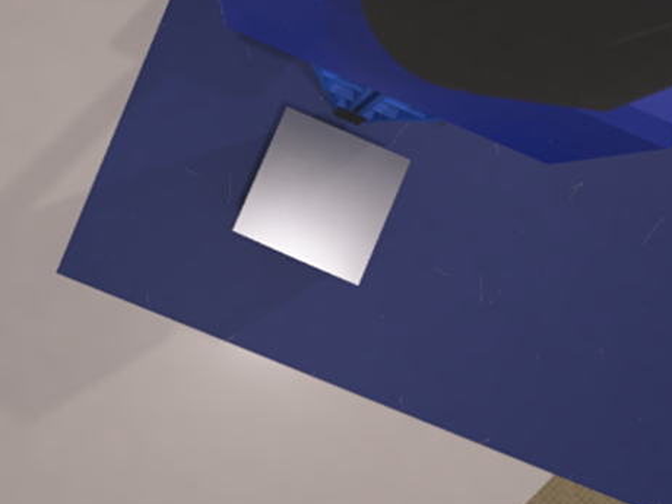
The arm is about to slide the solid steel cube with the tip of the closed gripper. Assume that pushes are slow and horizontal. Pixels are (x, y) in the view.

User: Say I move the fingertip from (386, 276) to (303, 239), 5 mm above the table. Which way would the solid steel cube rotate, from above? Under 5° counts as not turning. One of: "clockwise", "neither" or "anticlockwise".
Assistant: clockwise
